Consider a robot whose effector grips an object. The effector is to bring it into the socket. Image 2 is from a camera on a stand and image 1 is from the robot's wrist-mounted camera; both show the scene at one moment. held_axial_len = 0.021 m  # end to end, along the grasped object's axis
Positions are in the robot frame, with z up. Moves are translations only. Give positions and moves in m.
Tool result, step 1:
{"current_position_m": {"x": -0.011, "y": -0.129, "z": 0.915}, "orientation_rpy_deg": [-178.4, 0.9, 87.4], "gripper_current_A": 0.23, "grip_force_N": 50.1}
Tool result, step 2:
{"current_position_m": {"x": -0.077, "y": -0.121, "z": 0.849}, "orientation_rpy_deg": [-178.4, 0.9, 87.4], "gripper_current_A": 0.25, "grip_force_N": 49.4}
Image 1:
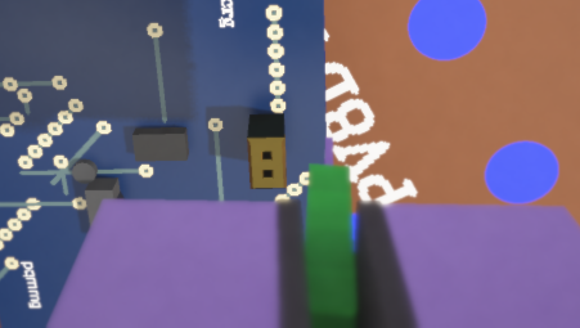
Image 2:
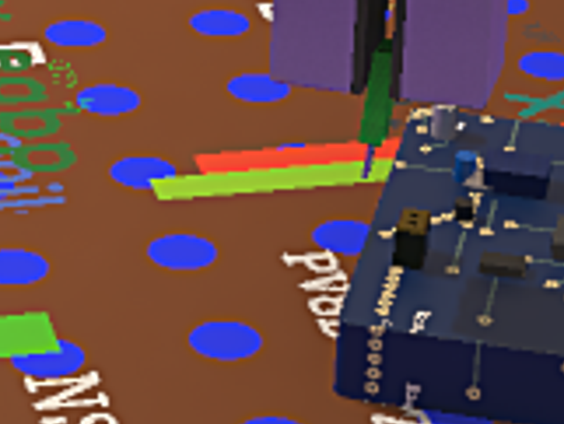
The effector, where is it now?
{"x": -0.077, "y": -0.121, "z": 0.849}
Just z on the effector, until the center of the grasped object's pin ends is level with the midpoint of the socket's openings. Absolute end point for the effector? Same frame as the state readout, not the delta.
{"x": -0.077, "y": -0.121, "z": 0.838}
